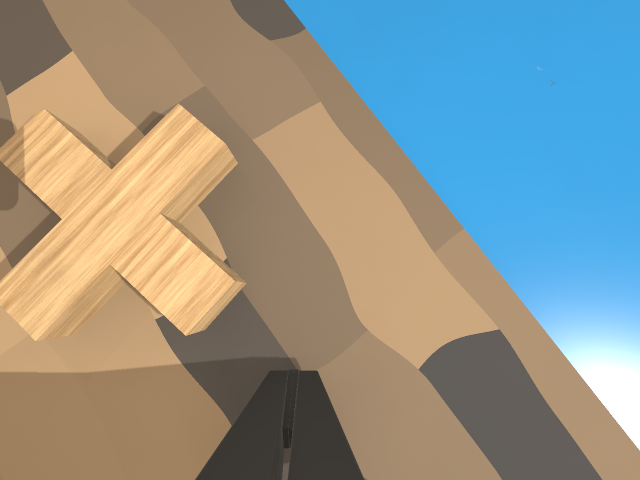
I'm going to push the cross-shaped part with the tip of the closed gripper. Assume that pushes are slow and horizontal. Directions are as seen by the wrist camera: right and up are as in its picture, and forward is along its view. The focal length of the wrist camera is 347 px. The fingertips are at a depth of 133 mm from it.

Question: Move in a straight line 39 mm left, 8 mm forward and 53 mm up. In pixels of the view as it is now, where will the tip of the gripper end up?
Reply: (200, 239)

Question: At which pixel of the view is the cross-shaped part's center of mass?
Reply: (125, 221)

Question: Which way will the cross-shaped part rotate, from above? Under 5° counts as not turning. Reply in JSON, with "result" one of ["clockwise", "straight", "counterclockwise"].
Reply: {"result": "counterclockwise"}

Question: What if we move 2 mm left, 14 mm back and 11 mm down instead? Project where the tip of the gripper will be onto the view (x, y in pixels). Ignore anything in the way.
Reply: (286, 428)
